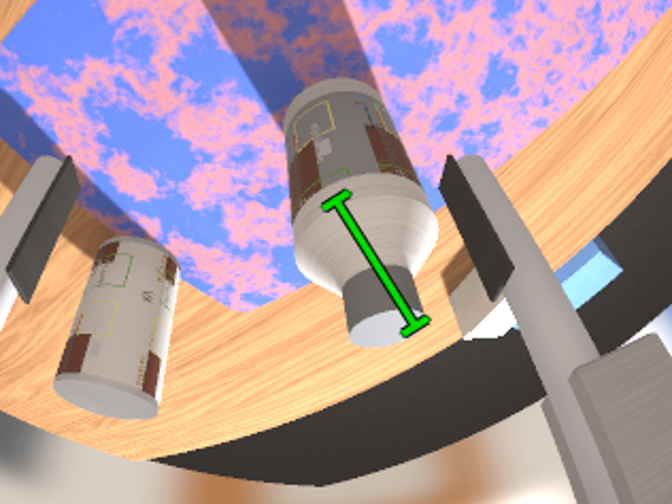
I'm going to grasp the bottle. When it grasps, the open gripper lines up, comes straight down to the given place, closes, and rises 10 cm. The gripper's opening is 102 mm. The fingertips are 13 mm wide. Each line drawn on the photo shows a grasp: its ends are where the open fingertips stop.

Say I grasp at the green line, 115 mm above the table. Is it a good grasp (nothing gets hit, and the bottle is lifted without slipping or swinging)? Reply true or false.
true
